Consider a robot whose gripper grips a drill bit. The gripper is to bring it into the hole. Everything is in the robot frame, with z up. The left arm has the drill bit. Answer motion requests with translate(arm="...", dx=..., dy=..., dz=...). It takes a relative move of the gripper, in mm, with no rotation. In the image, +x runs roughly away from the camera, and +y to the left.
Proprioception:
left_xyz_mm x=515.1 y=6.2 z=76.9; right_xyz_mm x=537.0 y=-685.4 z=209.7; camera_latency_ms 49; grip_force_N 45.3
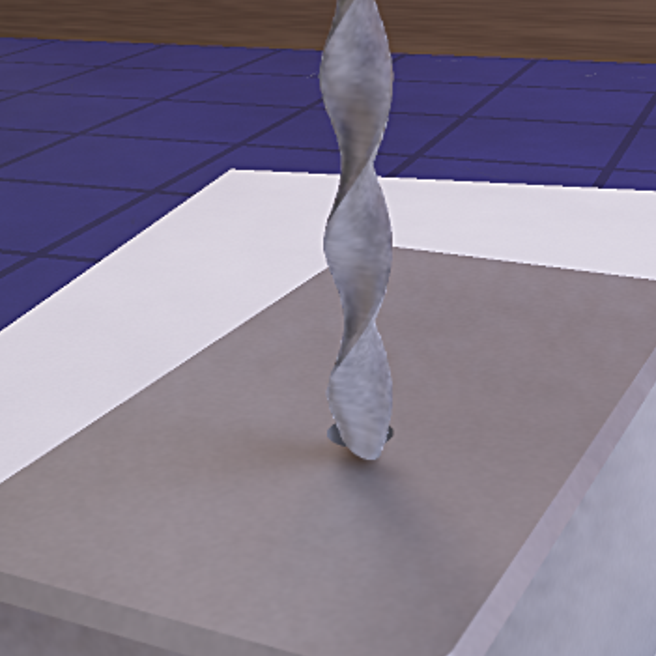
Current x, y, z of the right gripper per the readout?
x=537.0 y=-685.4 z=209.7

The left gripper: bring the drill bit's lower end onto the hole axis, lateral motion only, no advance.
translate(arm="left", dx=4.8, dy=0.5, dz=0.0)

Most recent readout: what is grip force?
45.3 N
